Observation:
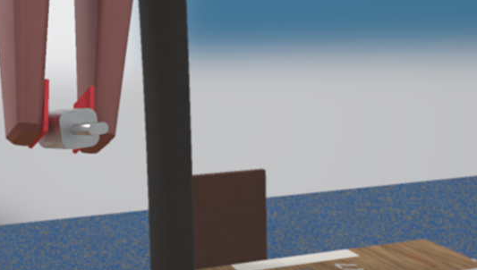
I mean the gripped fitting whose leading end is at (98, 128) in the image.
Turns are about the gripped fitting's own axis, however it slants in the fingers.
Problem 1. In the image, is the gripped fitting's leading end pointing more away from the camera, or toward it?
Toward

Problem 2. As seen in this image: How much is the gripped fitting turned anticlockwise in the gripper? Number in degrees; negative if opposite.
15
